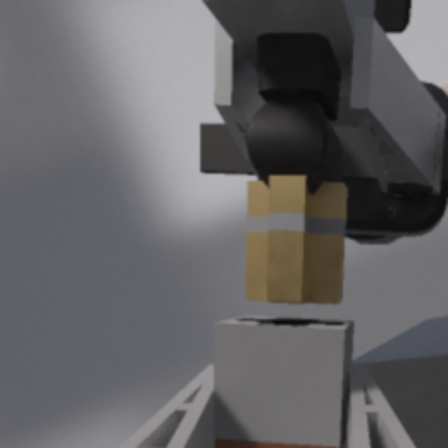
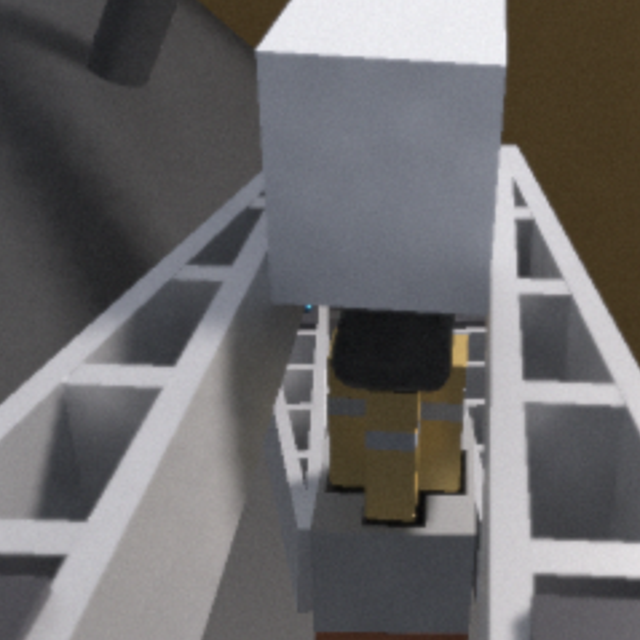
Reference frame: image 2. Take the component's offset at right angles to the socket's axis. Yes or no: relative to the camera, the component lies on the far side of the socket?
No
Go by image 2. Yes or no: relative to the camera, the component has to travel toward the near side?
No
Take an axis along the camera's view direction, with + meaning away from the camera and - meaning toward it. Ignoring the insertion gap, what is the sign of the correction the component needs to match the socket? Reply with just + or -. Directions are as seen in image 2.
+
